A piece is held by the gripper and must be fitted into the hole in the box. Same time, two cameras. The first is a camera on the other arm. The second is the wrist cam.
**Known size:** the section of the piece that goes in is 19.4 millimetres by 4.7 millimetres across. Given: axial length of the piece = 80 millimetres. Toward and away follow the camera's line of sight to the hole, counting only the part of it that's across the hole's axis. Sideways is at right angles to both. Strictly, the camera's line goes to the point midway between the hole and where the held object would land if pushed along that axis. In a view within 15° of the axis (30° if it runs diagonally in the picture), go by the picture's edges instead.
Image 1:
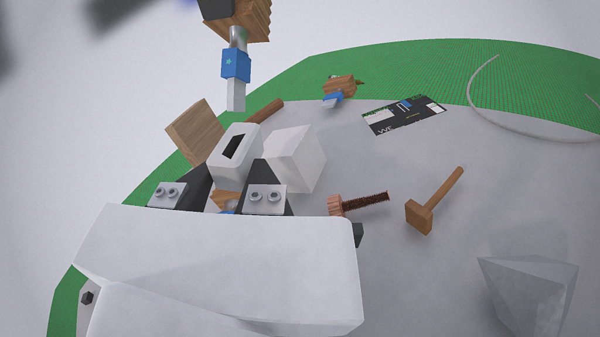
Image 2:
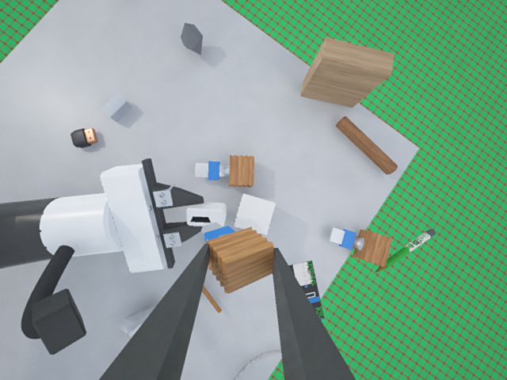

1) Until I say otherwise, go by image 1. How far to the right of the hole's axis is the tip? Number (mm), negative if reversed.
5.8
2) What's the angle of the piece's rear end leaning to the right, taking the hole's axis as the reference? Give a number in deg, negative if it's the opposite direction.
13
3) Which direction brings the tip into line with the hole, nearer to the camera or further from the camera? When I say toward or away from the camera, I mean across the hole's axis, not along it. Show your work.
Image 1: tip at (235, 111), hole at (233, 145)
Image 2: tip at (209, 225), hole at (200, 219)
Let g be the gap along the axis, d the offset away from image 1's camera, and s the offset to the right in image 1
s ≈ 5.8 mm
In image 1 it looks 17.5 mm out along the axis: 0.82 g + 0.58 d - 0.02 s = 17.5
In image 2 it looks 1.9 mm out along the axis: 0.47 g - 0.71 d + 0.52 s = 1.9
Solving: g = 13.9 mm, d = 10.8 mm
Final answer: Nearer
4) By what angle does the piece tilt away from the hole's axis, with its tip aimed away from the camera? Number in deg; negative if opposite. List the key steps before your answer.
If it were straight, the piece would be seen about 63° from end-on
It's seen about 92° from end-on
Its rear end leans 92 - 63 = 29° further from the camera, so its tip points nearer to the camera
Final answer: -29
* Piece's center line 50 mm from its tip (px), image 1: (240, 27)
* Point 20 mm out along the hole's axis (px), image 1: (224, 113)
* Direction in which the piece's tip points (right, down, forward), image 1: [-0.03, 0.97, 0.23]
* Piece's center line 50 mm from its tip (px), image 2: (232, 249)
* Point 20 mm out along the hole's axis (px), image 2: (196, 228)
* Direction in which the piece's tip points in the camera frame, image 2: [-0.52, -0.26, 0.81]
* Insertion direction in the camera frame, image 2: [0.00, -0.32, 0.95]
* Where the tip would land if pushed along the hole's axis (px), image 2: (212, 219)
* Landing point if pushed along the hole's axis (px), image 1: (240, 132)
